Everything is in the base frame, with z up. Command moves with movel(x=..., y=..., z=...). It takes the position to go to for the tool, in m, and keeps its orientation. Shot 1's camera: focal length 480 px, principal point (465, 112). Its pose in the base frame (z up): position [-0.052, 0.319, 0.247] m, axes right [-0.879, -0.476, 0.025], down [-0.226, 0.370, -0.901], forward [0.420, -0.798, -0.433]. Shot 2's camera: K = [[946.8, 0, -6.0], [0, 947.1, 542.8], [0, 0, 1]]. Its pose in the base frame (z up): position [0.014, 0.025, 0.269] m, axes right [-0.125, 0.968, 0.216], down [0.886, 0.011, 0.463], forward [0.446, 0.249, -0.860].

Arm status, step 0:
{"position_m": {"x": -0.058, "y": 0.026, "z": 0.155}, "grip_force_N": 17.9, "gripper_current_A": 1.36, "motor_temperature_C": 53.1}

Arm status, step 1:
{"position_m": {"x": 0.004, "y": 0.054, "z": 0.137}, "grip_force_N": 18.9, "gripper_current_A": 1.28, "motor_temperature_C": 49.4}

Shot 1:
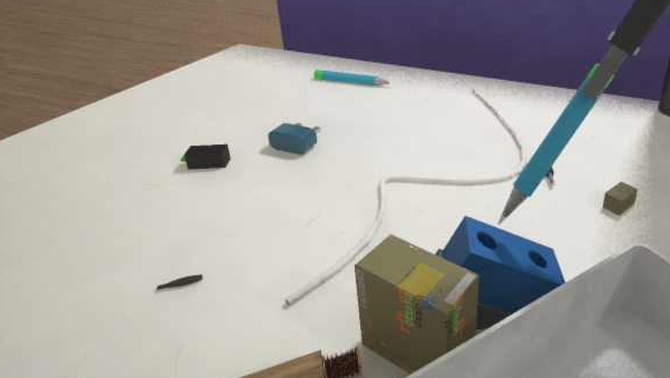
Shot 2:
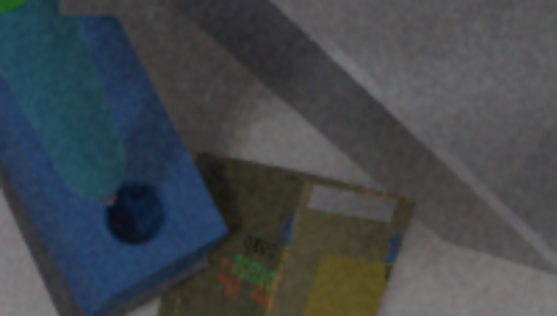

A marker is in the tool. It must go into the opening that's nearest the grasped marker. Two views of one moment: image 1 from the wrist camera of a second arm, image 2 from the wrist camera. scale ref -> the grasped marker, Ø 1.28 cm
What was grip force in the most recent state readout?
18.9 N
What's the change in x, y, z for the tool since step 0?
{"x": 0.062, "y": 0.028, "z": -0.018}
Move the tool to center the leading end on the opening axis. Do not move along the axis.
movel(x=0.003, y=0.061, z=0.139)
